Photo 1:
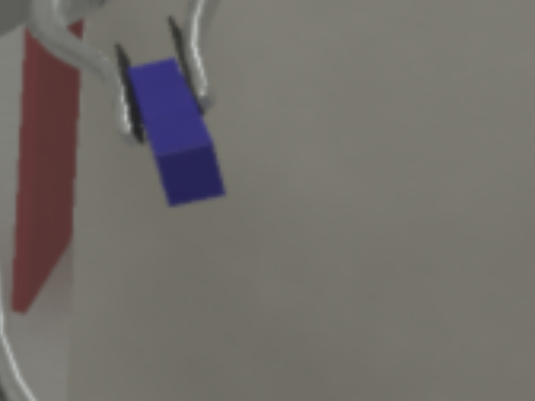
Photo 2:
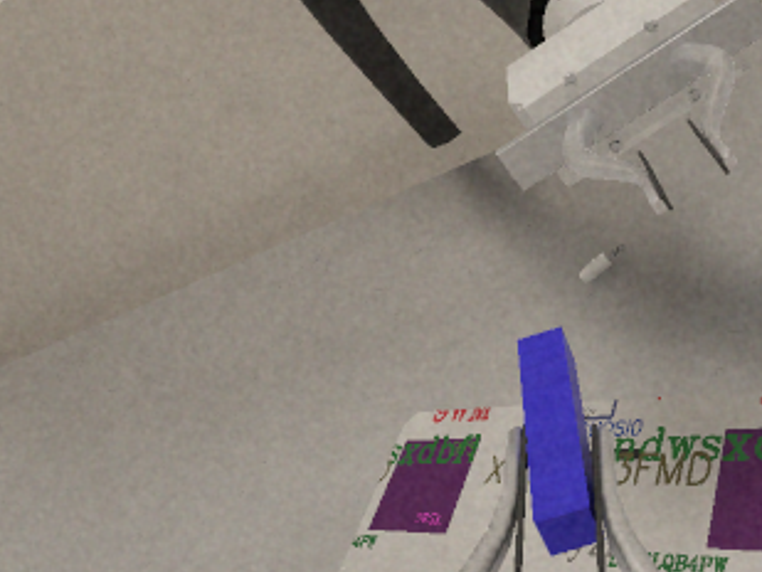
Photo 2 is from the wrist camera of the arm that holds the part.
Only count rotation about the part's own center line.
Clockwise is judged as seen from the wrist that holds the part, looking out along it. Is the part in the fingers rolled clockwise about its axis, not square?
No
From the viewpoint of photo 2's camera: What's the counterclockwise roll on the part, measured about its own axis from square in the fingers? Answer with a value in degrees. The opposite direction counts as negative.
17
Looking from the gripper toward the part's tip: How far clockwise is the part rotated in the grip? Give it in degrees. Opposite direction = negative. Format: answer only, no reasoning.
-17
